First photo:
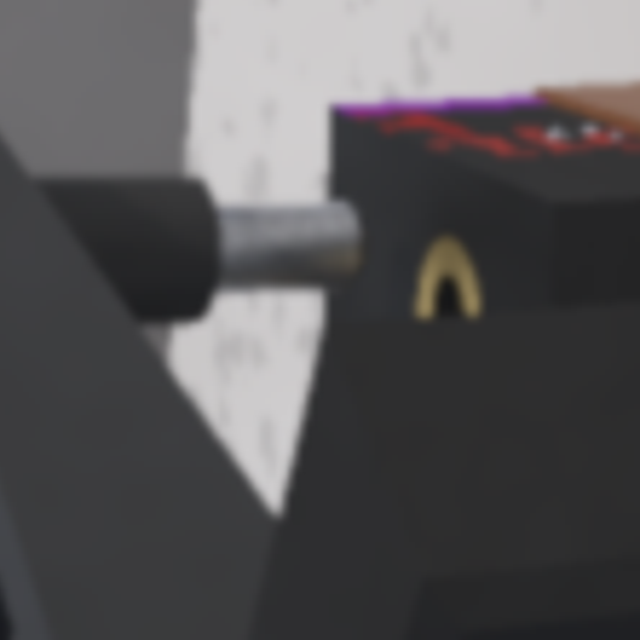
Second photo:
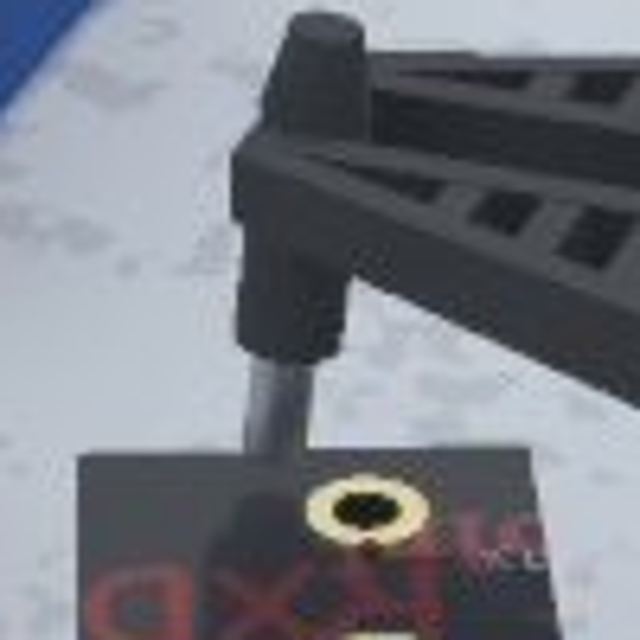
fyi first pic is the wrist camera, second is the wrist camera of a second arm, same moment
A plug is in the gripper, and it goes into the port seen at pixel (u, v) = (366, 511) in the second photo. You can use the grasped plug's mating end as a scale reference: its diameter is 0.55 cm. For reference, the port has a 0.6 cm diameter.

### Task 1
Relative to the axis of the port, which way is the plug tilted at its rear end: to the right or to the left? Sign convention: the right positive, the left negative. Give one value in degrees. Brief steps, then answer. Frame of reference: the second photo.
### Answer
Tip at (272, 454)
30 mm back along its center line: (313, 131)
If it were straight, that would be at (273, 138)
The difference has a component of 39.7 px to the right
At about 12.46 px/mm, that's 39.7 / 12.46 = 3.2 mm
Its rear end leans asin(3.2 / 30) = 6° that way, so its tip points to the left
Answer: +6

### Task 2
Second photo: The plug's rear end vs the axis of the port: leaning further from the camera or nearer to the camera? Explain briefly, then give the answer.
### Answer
Tip at (272, 454)
30 mm back along its center line: (313, 131)
If it were straight, that would be at (273, 138)
The difference has a component of 9.5 px further from the camera
At about 5.89 px/mm, that's 9.5 / 5.89 = 1.6 mm
Its rear end leans asin(1.6 / 30) = 3° that way, so its tip points nearer to the camera
Answer: further

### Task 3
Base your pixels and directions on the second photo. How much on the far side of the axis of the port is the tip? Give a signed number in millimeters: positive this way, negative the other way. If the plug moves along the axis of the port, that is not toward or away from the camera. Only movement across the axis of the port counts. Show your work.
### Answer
The second photo: tip at (272, 454), port at (366, 511)
The first photo: tip at (353, 245), port at (449, 321)
Let g be the gap along the axis, d the offset away from the second photo's camera, and s the offset to the right in the second photo
s ≈ -7.9 mm
In the second photo it looks 4.6 mm out along the axis: 0.84 g + 0.55 d + 0.01 s = 4.6
In the first photo it looks -5.2 mm across the axis (down is positive): -0.95 d + 0.31 s = -5.2
Solving: g = 3.7 mm, d = 2.9 mm
Answer: +2.9
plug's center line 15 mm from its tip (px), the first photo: (133, 251)
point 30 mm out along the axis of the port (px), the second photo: (372, 197)
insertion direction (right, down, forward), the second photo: [-0.02, 0.84, 0.55]
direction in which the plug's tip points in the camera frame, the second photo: [-0.12, 0.86, 0.49]
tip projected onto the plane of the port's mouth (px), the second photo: (272, 491)
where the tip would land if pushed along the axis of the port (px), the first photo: (407, 242)

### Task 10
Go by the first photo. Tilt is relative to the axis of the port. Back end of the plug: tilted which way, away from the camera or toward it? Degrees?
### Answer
Toward the camera, 7°

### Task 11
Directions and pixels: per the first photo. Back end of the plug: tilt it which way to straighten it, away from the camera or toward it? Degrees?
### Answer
Away from the camera, 7°
